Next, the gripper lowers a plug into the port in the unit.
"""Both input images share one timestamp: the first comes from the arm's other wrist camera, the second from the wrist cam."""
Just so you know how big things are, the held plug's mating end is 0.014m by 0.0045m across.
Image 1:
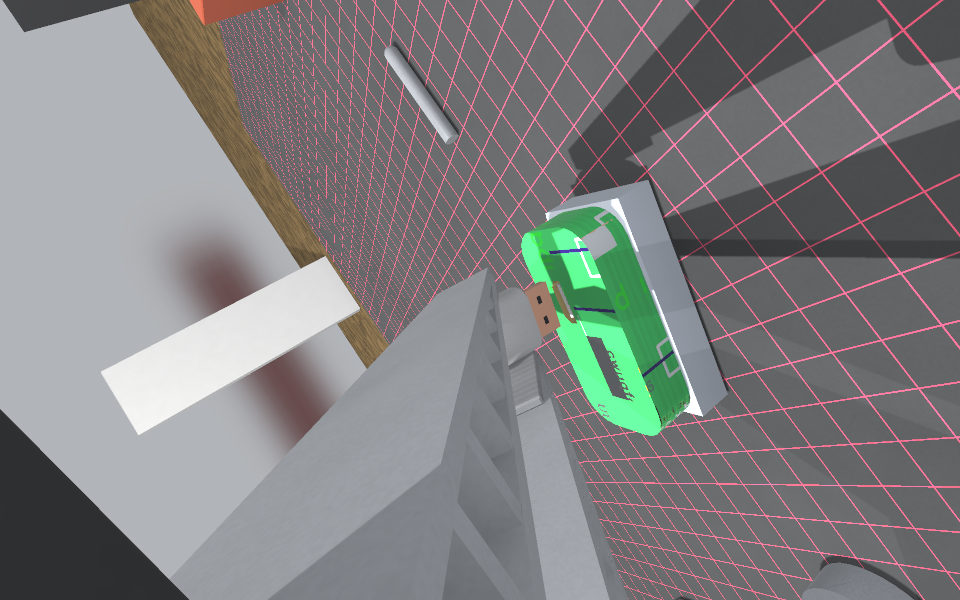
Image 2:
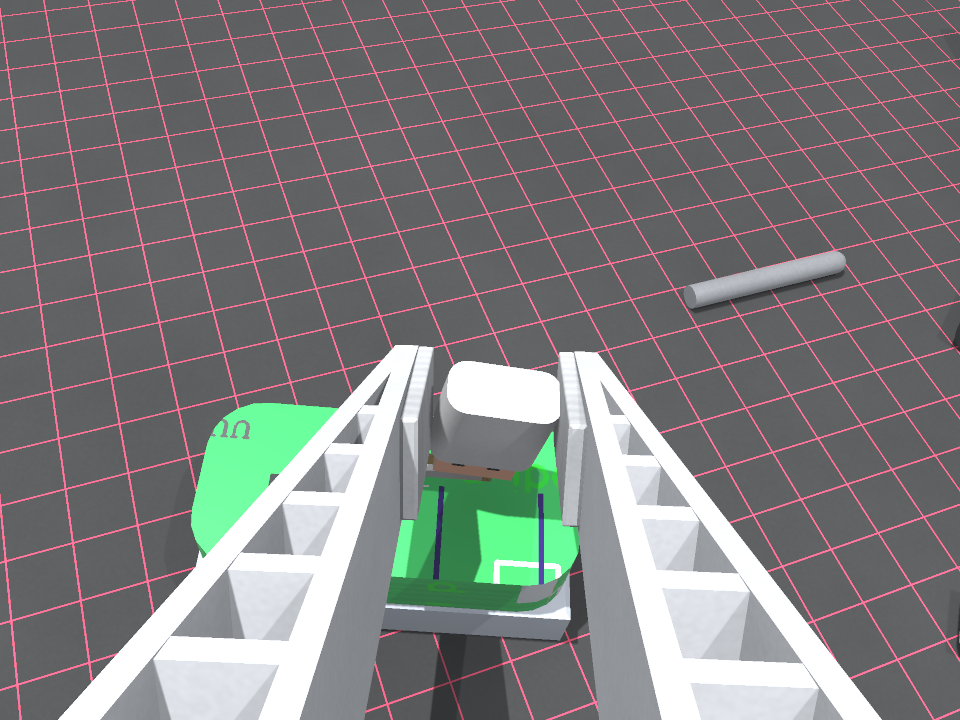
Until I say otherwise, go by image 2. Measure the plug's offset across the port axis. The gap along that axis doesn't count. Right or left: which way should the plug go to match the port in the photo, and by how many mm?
Left, 3 mm
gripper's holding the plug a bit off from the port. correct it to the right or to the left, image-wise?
to the left
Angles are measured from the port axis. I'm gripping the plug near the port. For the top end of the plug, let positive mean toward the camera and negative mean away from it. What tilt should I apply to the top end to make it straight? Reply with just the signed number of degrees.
-4
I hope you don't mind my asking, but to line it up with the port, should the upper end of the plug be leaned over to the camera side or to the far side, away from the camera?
Far side
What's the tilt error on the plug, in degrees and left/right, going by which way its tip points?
6° left
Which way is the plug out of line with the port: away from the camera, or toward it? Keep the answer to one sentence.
It is out of line toward the camera.
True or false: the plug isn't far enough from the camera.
True
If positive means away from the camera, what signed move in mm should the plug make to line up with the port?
+2 mm
